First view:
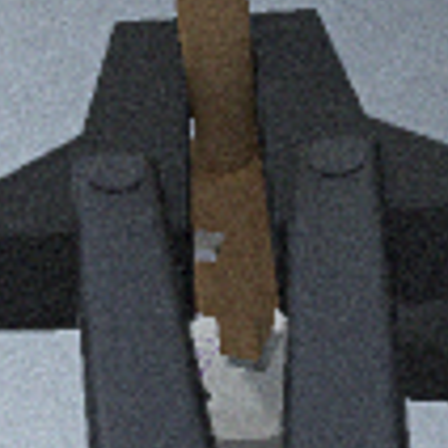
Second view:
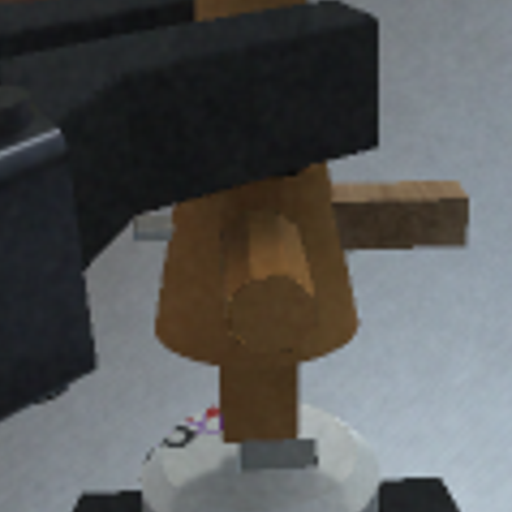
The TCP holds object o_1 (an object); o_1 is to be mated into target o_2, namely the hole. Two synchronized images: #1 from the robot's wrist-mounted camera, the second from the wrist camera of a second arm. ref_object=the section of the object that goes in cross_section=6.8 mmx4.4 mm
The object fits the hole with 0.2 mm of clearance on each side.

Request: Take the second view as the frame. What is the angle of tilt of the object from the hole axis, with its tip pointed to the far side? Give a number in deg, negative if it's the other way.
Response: -1.4
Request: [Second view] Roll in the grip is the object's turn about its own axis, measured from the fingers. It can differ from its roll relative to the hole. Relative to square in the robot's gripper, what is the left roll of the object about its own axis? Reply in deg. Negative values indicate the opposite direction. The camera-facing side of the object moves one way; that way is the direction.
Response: +21.6
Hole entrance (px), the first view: (255, 348)
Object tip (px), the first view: (248, 340)
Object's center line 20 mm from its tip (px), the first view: (233, 200)
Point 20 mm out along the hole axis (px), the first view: (243, 216)
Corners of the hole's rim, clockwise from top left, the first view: (247, 325), (285, 332), (264, 372), (225, 364)
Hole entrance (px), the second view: (278, 454)
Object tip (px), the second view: (258, 428)
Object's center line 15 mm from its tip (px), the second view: (255, 280)
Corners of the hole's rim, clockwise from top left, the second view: (239, 441), (315, 437), (318, 467), (239, 470)
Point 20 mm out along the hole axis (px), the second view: (271, 259)
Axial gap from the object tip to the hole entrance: 2.9 mm
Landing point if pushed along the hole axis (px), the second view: (259, 454)
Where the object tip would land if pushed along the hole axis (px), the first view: (250, 357)
